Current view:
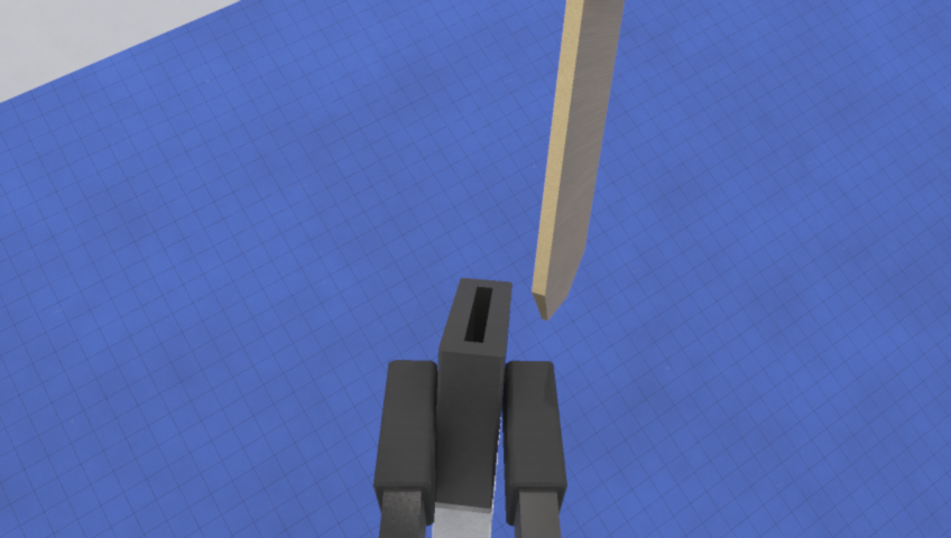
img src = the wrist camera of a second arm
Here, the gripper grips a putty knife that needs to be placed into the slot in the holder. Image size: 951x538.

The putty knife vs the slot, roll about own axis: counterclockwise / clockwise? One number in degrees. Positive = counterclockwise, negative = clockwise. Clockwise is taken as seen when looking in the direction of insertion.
-21
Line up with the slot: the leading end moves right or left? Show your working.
Leading end at (554, 307), slot at (479, 312)
Gap along the axis ≈ 2.4 mm
Pushed straight in, it lands at (553, 318)
Its miss has a component of 74.1 px right
Scale that way ≈ 5.28 px/mm
Offset = 74.1 / 5.28 = 14.0 mm
=> left
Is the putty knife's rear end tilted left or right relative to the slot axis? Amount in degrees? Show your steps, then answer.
Leading end at (554, 307)
50 mm back along its center line: (596, 17)
If it were straight, that would be at (589, 17)
The difference has a component of 5.1 px right
At about 6.67 px/mm, that's 5.1 / 6.67 = 0.8 mm
Its rear end leans asin(0.8 / 50) = 1° that way, so its leading end points left
=> right, 1 degree
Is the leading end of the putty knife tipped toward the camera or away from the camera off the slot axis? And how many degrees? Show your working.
If it were straight, the putty knife would be seen about 64° from end-on
It's seen about 61° from end-on
Its rear end leans 64 - 61 = 3° toward the camera, so its leading end points away from the camera
=> away, 3 degrees
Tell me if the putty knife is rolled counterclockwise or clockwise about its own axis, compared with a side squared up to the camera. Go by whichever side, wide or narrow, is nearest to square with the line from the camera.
clockwise
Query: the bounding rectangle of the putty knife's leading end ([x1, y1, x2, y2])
[541, 295, 567, 321]
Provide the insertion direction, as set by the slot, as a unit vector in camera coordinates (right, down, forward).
[-0.05, 0.92, 0.39]
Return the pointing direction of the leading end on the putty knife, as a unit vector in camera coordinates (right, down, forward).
[-0.06, 0.90, 0.44]
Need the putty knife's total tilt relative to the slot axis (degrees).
3 degrees
